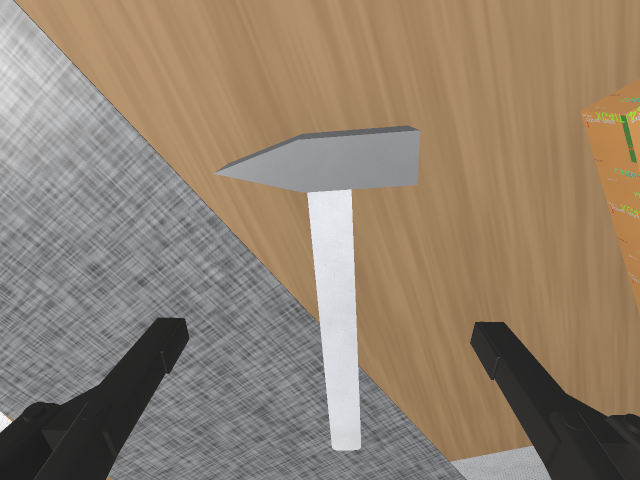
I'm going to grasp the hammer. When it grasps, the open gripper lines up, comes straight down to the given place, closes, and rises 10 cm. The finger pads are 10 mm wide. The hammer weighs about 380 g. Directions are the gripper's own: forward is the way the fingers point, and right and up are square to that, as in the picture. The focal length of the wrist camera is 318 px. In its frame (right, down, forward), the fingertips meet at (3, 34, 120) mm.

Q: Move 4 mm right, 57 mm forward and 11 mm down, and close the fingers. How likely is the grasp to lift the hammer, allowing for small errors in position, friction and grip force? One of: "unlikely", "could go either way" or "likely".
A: could go either way
